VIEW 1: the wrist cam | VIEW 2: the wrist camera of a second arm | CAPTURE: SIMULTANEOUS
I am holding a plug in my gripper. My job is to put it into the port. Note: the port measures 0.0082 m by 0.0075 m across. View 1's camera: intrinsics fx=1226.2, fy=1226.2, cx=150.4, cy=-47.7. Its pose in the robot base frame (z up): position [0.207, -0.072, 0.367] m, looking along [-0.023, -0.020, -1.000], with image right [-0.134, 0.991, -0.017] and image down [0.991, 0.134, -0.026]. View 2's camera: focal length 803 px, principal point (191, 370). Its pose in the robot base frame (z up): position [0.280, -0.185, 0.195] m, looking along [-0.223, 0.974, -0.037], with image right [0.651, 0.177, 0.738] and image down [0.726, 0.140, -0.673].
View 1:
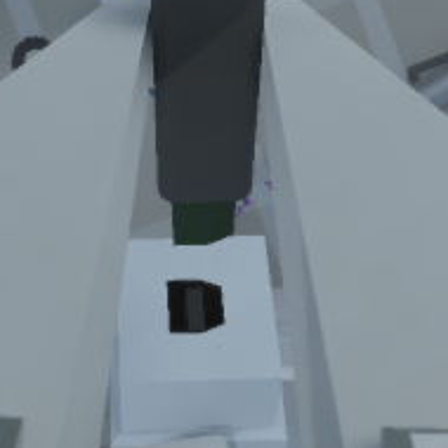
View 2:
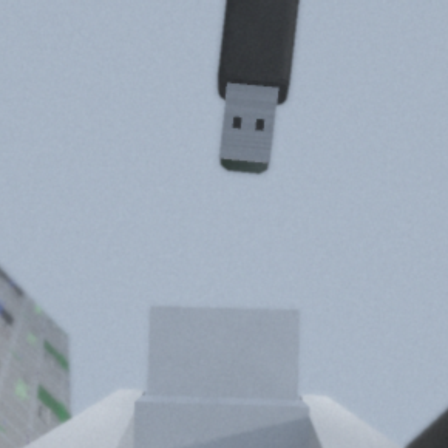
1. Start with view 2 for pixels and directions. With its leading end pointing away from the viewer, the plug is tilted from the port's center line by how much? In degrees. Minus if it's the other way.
1
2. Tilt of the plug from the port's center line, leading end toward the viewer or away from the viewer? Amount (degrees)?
1 degree away
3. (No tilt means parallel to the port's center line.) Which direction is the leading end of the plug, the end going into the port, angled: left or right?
left
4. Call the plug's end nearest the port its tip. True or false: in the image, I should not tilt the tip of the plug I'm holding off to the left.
True
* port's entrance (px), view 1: (195, 305)
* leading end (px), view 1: (201, 216)
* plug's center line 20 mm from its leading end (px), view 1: (203, 120)
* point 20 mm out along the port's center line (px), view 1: (199, 218)
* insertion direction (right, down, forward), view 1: [0.00, 0.74, 0.67]
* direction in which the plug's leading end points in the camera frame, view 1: [0.02, 0.68, 0.73]
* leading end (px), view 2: (244, 167)
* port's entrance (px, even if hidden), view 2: (224, 315)
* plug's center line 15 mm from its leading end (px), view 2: (254, 73)
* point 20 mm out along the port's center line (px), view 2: (228, 190)
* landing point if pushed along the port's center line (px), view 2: (239, 316)
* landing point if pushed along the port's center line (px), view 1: (197, 321)
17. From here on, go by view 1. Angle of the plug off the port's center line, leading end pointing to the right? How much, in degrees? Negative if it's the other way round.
1
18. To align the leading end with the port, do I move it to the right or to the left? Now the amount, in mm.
0.3 mm left
